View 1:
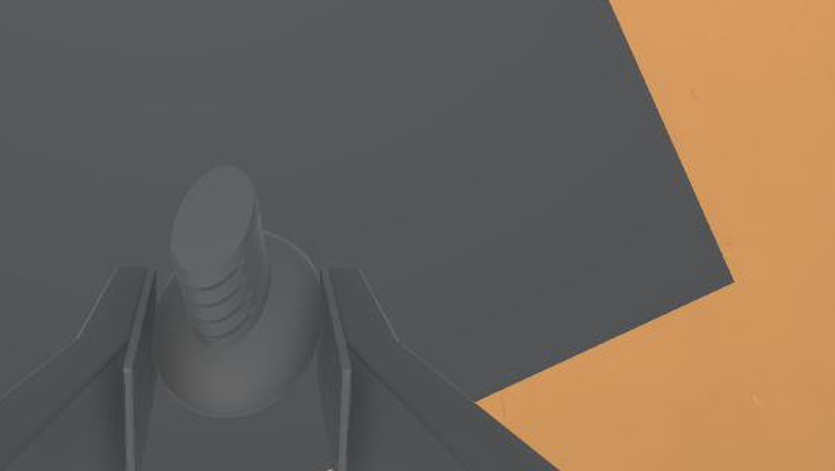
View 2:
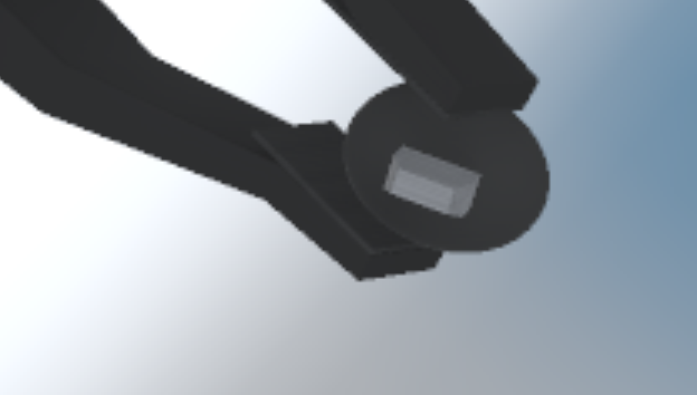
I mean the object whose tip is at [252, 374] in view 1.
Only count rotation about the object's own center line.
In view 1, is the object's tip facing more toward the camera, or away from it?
Away
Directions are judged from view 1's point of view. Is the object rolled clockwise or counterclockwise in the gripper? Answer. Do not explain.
Clockwise
